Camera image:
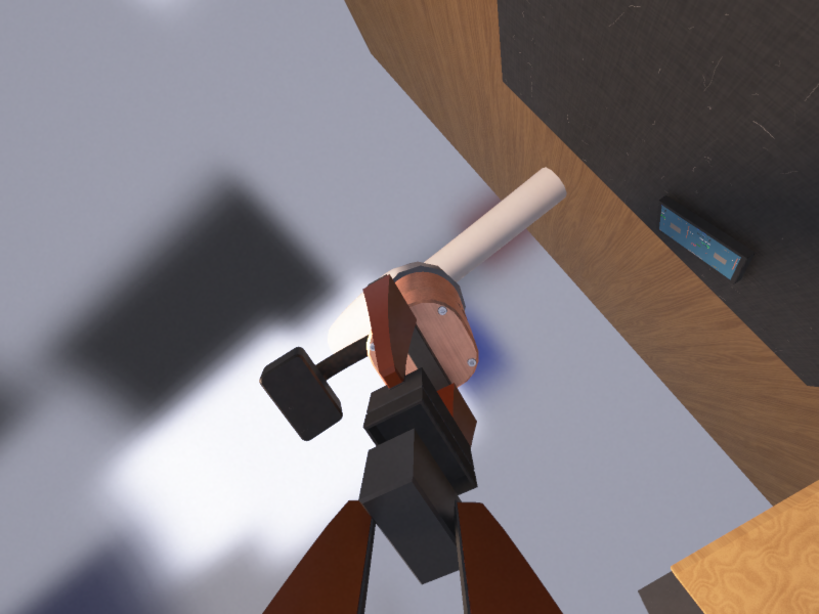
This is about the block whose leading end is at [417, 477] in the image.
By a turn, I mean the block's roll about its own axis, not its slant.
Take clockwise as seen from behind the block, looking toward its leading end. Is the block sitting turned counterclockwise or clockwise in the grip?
counterclockwise
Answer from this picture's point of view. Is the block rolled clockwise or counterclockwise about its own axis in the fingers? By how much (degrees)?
30° counterclockwise
